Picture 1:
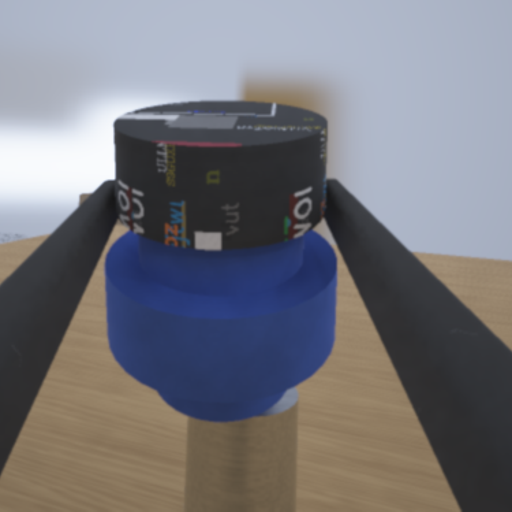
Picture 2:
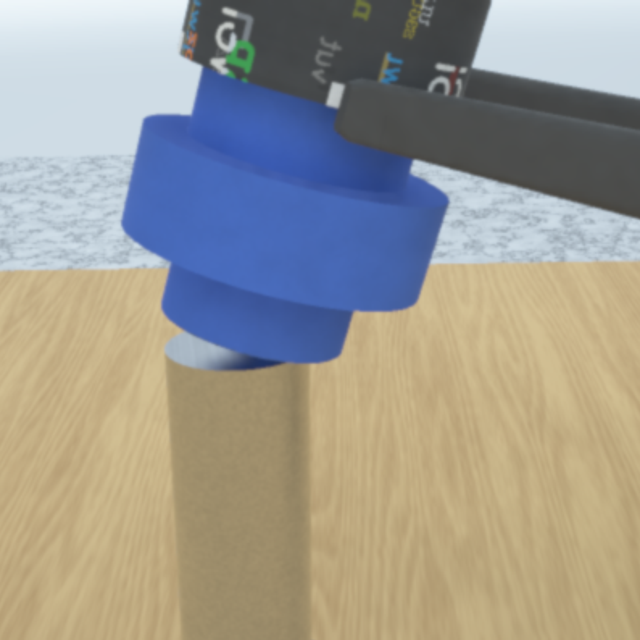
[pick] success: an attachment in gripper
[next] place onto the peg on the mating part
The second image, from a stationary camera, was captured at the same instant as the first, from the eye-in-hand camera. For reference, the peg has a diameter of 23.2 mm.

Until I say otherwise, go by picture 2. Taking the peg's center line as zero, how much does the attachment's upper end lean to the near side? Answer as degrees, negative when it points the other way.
-2
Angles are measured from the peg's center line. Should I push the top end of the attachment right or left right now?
Left
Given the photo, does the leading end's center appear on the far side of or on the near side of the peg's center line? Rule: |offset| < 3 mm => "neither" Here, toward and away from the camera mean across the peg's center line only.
Near side
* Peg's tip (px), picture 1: [243, 389]
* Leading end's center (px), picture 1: [221, 370]
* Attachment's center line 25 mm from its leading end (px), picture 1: [221, 259]
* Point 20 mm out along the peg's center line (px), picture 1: [246, 292]
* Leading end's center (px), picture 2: [251, 328]
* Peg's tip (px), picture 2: [237, 345]
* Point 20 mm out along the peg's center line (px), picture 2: [233, 220]
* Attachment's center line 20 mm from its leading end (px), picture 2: [284, 201]
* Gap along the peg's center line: 4.2 mm
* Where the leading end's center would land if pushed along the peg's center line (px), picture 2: [251, 354]
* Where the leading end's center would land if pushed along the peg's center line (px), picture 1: [220, 391]
